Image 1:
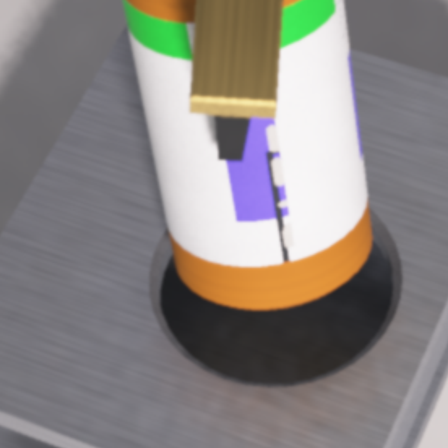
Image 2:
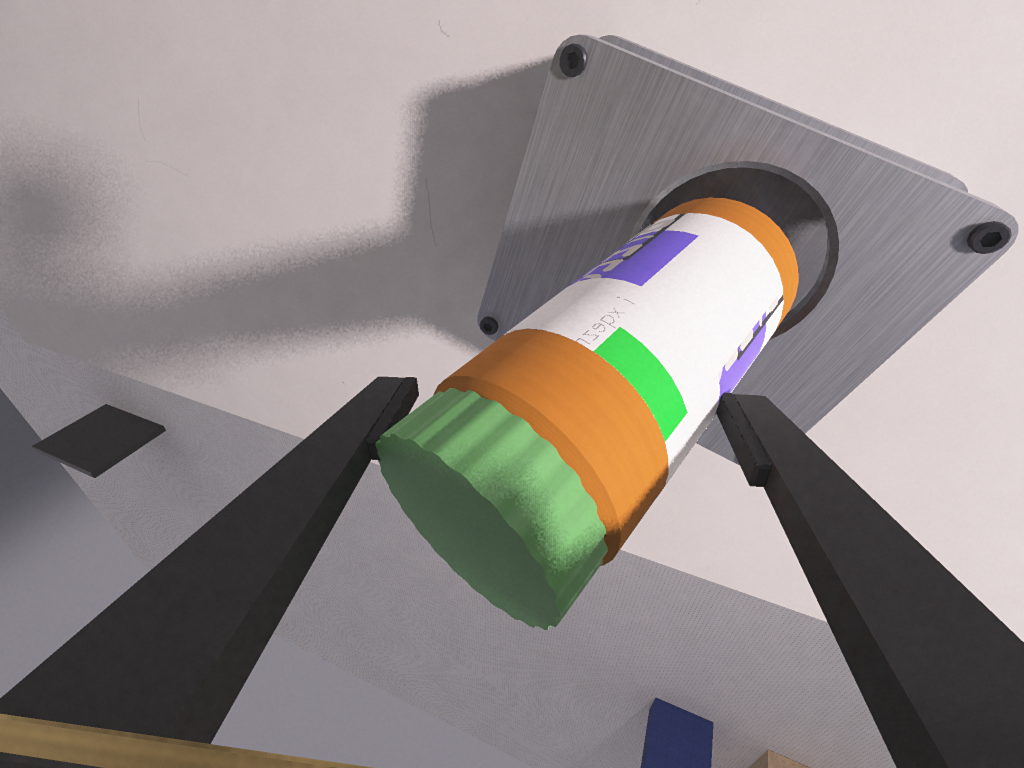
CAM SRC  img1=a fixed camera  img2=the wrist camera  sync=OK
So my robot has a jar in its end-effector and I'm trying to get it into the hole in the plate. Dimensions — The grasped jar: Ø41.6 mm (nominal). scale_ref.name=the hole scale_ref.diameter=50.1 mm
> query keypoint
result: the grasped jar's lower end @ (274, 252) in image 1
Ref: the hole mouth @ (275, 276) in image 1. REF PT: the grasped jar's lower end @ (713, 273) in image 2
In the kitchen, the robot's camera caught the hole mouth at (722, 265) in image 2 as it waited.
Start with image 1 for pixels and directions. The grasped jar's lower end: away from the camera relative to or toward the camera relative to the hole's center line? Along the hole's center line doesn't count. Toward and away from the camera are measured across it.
away

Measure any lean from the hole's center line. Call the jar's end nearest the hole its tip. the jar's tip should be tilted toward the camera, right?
no

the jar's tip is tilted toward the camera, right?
yes

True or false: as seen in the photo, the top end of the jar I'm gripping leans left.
True

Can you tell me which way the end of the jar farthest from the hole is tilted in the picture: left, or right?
Left

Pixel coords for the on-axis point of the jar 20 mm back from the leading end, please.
(261, 175)

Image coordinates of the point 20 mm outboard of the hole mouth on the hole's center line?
(271, 223)

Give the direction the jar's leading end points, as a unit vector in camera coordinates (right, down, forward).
[0.15, 0.81, 0.57]

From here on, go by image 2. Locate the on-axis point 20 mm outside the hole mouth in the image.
(718, 295)

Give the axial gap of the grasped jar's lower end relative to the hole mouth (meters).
0.0064

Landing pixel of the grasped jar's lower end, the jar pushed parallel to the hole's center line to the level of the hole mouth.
(715, 265)

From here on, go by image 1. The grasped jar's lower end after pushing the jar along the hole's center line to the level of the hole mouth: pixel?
(275, 269)

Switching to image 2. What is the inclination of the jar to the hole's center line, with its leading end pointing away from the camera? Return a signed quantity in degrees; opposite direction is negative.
-5.0

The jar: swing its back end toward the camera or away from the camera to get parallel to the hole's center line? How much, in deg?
5.0 deg toward
